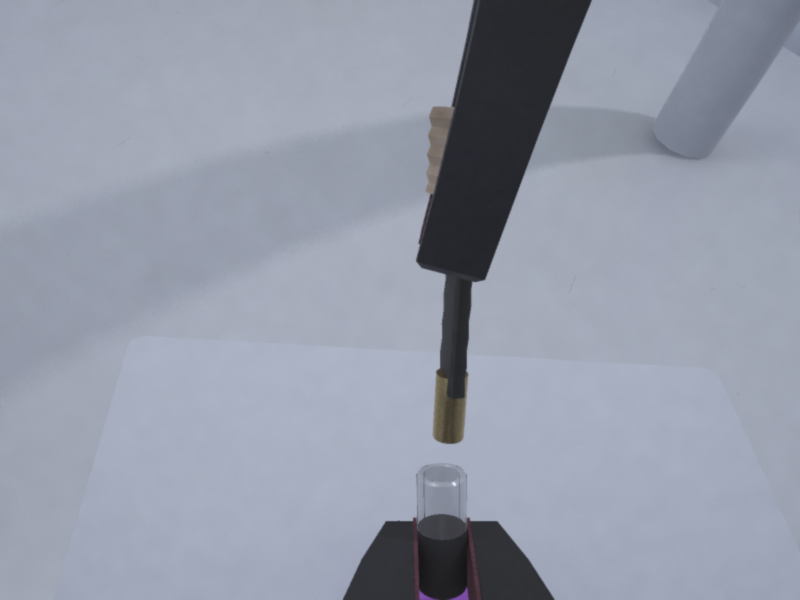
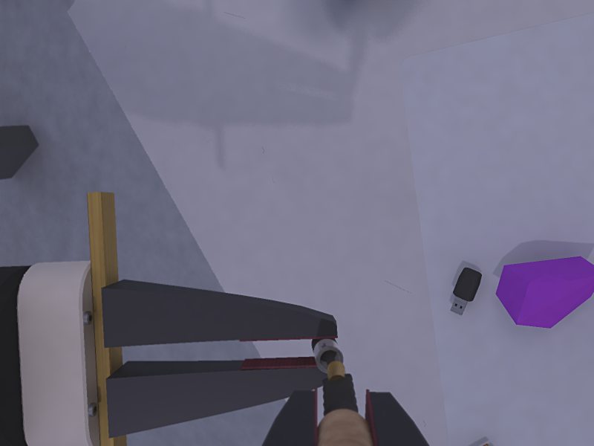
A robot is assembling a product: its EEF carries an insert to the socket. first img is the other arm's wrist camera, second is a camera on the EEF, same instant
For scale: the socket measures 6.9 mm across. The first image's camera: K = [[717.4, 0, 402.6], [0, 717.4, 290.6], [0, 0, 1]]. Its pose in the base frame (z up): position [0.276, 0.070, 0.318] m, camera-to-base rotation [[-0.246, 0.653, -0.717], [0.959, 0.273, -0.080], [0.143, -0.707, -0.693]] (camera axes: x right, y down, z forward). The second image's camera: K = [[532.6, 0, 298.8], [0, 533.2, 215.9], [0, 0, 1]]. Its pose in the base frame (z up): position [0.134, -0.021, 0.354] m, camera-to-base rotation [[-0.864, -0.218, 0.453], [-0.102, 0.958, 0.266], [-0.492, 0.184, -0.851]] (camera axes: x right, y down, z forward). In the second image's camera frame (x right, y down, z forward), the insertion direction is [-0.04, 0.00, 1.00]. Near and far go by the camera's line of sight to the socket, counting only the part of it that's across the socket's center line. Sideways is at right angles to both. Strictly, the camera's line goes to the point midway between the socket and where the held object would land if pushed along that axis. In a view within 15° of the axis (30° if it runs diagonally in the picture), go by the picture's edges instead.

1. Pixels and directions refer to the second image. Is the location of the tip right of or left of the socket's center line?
Right
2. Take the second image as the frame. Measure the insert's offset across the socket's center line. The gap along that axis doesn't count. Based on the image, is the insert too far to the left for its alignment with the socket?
No
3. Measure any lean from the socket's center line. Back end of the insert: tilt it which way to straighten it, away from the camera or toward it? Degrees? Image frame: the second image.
Toward the camera, 2°
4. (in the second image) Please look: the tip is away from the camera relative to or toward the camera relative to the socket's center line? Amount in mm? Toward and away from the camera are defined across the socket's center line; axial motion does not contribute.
Away, 1.7 mm
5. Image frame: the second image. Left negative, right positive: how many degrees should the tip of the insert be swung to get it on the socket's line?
-5°
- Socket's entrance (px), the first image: (441, 473)
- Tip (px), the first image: (448, 436)
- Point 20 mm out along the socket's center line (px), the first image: (440, 373)
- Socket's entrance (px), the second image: (329, 360)
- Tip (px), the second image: (336, 369)
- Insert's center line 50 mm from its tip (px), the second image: (344, 441)
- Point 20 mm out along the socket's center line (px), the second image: (336, 377)
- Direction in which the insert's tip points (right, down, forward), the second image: [0.03, -0.07, 1.00]
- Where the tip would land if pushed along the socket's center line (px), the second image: (334, 363)
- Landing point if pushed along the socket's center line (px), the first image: (448, 469)
